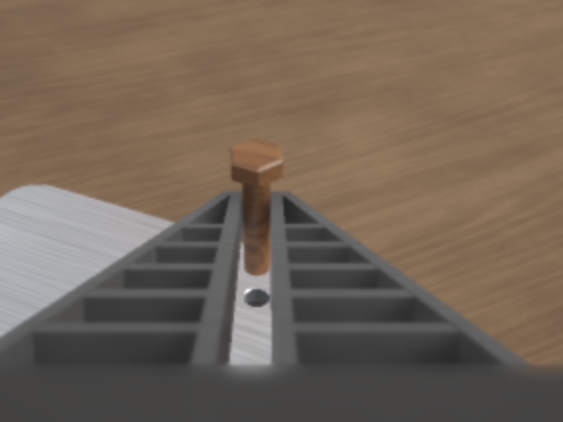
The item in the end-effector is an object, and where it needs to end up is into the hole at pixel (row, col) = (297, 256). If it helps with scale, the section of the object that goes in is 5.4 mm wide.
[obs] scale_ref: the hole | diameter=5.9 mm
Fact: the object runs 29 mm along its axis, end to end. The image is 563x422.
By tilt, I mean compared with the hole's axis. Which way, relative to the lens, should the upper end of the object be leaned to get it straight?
Away from the lens
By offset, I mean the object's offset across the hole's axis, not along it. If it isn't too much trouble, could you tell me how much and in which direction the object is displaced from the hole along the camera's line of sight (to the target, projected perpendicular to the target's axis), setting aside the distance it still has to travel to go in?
8 mm toward the camera
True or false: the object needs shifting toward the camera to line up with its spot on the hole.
False
